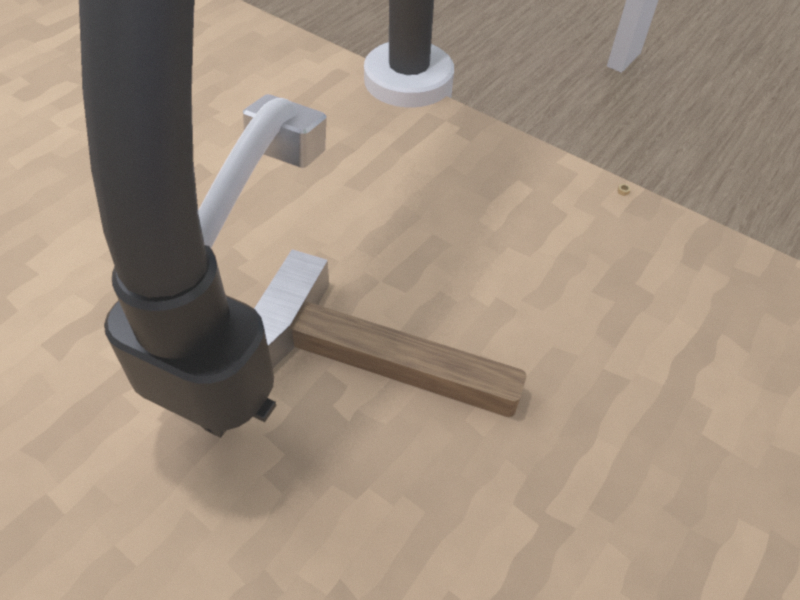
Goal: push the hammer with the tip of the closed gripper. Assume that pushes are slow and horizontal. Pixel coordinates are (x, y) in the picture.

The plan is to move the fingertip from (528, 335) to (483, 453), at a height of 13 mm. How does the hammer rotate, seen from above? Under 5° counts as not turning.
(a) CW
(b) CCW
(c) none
a
